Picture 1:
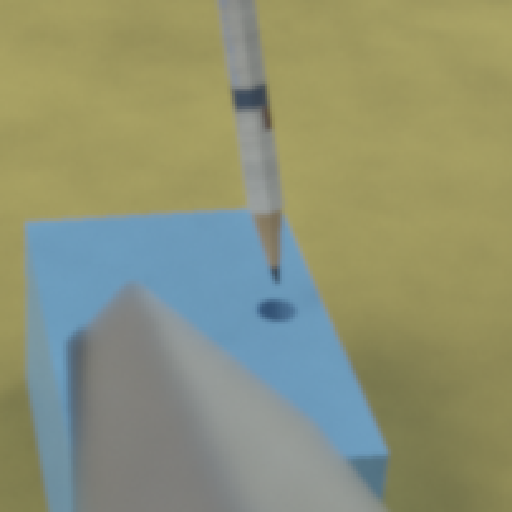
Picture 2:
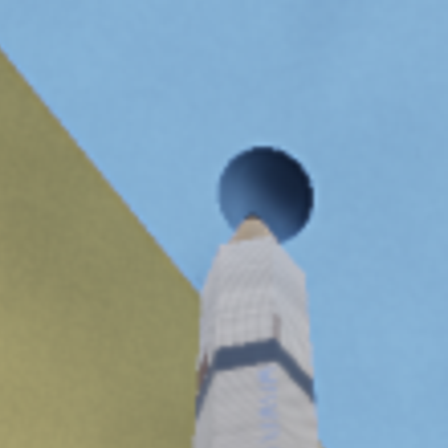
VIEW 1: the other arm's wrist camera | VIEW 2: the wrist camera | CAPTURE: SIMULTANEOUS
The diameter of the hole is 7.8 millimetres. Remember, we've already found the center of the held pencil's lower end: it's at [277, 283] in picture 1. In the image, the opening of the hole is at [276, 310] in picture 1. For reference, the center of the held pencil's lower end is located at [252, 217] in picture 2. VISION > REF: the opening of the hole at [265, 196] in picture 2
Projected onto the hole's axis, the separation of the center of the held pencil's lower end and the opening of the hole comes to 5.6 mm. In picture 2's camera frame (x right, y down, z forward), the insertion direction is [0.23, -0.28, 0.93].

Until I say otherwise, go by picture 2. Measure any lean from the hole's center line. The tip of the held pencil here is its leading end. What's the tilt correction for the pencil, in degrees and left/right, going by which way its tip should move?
16° right
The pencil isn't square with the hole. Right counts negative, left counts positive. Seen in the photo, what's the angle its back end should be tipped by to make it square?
16°
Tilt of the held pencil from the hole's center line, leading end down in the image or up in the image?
Up
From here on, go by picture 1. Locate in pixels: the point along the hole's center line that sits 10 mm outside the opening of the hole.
[280, 266]
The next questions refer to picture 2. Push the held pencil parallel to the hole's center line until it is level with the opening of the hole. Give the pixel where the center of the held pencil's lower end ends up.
[272, 203]
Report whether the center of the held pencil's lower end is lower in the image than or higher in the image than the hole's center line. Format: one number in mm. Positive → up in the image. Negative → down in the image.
-0.5
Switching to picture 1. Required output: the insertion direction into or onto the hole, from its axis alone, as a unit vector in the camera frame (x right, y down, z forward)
[-0.02, 0.84, 0.54]
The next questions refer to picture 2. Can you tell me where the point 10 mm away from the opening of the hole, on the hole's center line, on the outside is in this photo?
[228, 221]
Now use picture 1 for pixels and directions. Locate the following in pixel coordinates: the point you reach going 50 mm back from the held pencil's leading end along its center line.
[239, 26]
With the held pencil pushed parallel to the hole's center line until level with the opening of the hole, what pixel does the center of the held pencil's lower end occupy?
[275, 308]
